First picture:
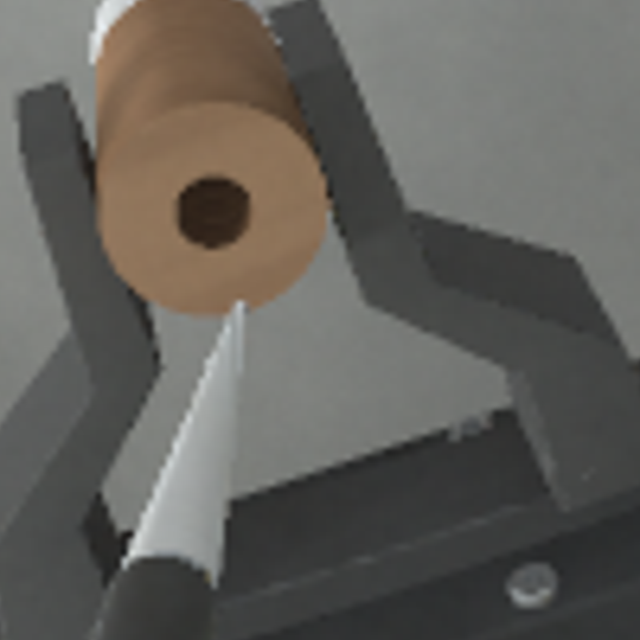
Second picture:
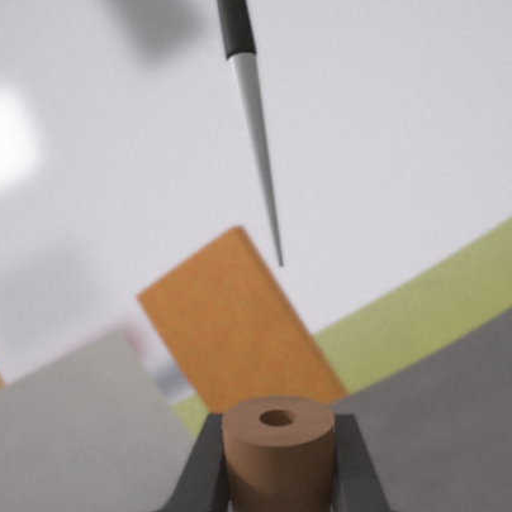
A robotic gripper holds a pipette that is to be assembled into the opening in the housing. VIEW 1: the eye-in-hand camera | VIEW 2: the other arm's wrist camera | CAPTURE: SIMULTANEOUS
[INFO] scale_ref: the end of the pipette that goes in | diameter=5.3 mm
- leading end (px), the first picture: [240, 308]
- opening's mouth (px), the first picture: [213, 212]
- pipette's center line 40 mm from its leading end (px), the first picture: [158, 618]
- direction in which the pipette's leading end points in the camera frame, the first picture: [0.19, -0.22, 0.96]
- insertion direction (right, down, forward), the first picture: [0.01, -0.22, 0.97]
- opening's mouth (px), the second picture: [278, 417]
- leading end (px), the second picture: [280, 267]
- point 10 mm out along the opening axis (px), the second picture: [276, 363]
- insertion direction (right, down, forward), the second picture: [0.02, 1.00, 0.05]
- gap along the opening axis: 25.4 mm
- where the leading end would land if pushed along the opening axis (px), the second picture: [284, 411]
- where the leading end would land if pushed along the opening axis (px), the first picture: [216, 181]
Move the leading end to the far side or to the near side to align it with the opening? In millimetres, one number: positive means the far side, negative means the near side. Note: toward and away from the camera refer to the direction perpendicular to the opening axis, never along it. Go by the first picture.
2.6
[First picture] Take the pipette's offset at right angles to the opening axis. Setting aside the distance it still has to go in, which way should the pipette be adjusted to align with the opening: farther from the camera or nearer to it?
Farther
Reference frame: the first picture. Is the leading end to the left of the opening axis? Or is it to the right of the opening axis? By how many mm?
right, 0.7 mm
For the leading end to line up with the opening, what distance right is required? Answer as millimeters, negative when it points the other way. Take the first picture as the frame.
-0.7
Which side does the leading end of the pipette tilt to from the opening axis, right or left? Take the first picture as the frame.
right
